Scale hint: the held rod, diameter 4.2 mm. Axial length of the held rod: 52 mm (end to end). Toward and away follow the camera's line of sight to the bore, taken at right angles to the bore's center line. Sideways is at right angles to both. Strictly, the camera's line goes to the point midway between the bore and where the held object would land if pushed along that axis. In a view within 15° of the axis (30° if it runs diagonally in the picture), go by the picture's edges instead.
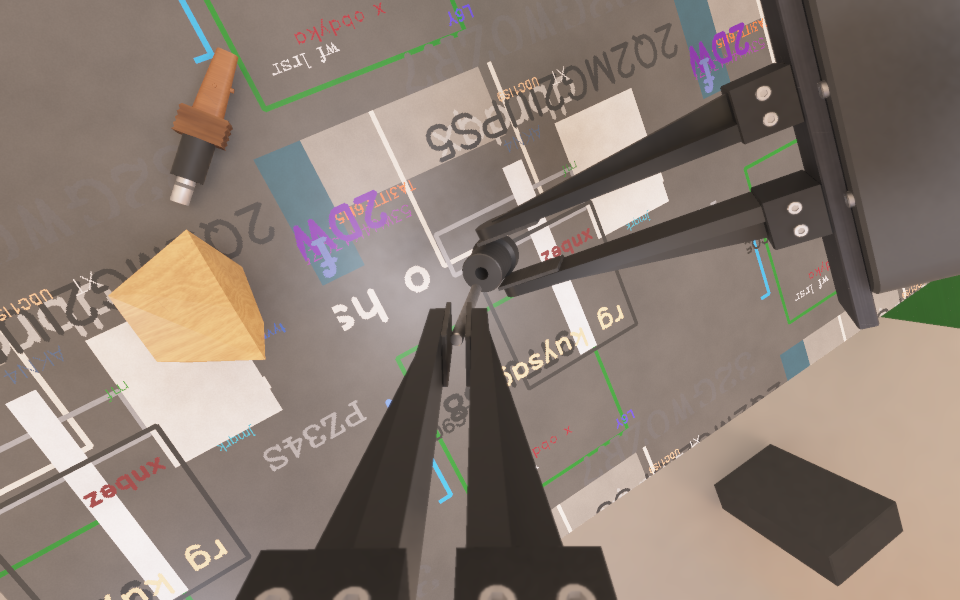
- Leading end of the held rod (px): (476, 288)
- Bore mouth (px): (481, 273)
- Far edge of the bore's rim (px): (478, 278)
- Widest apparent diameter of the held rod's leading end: 10 px
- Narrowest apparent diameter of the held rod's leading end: 10 px
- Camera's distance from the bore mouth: 19.8 cm
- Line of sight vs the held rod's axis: 18 degrees
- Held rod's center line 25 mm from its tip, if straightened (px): (453, 318)
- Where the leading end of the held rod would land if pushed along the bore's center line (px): (481, 281)
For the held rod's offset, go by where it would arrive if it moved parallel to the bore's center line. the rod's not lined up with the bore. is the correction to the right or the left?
to the left
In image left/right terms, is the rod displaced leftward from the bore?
No
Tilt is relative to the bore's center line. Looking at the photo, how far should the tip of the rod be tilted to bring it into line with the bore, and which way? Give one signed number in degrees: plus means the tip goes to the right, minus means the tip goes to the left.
5°
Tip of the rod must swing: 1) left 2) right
2
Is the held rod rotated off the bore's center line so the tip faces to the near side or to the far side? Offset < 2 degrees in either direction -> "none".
Far side
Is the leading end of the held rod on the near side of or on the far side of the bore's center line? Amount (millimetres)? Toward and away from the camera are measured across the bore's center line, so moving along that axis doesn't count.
3.0 mm to the far side
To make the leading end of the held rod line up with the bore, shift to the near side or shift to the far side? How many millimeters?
3.0 mm to the near side
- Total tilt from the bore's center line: 15 degrees
